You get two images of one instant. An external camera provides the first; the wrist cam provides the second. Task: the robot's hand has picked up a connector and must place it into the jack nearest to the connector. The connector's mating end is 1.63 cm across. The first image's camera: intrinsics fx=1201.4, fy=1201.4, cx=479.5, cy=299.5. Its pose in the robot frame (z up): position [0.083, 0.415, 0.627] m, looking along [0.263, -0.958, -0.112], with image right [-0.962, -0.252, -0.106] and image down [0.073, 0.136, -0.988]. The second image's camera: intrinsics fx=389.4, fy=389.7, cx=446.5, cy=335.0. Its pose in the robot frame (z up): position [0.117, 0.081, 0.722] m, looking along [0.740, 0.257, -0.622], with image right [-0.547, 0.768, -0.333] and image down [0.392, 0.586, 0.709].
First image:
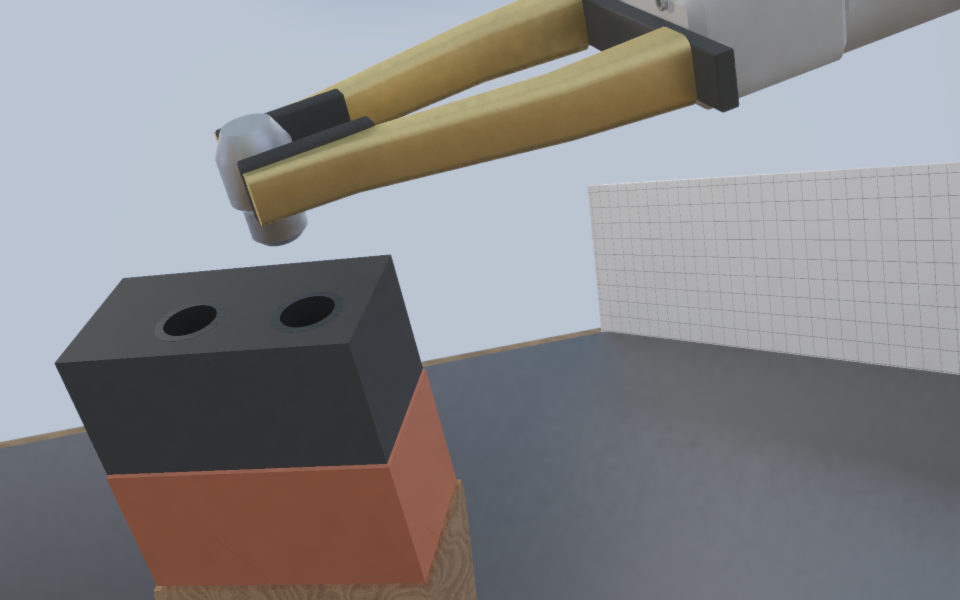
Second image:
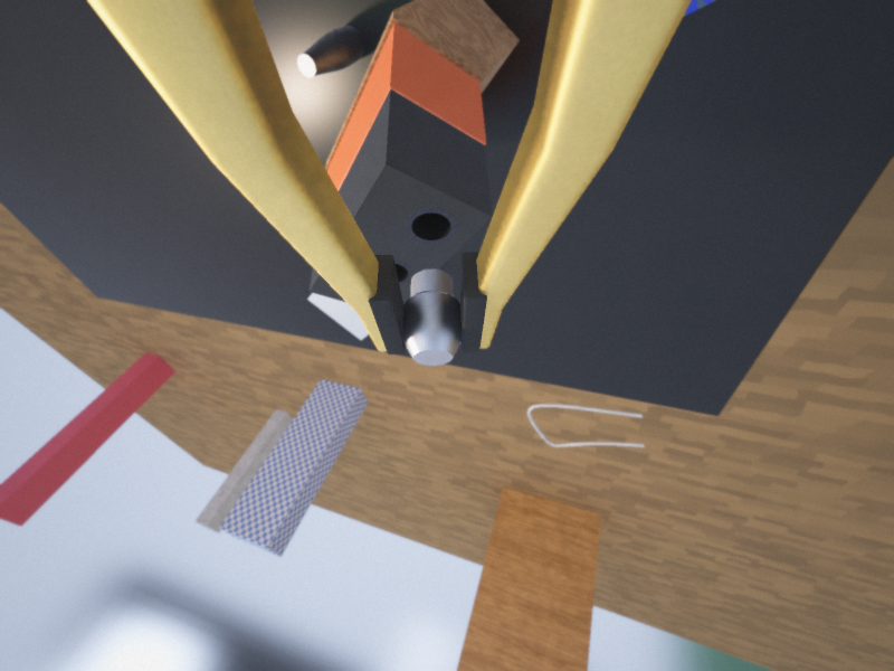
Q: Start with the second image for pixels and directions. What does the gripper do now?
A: It's lined up and straight, so push it straight in.
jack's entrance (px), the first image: [307, 311]
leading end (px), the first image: [282, 236]
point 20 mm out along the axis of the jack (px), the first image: [287, 252]
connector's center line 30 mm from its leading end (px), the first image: [250, 139]
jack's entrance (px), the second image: [431, 227]
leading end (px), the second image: [431, 276]
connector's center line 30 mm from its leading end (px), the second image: [432, 346]
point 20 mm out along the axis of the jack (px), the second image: [431, 265]
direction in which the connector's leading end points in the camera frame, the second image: [-0.03, -0.89, 0.45]
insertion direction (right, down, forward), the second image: [-0.03, -0.89, 0.45]
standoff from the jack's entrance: 25.5 mm
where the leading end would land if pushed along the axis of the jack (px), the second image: [431, 227]
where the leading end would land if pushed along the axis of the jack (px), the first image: [307, 311]
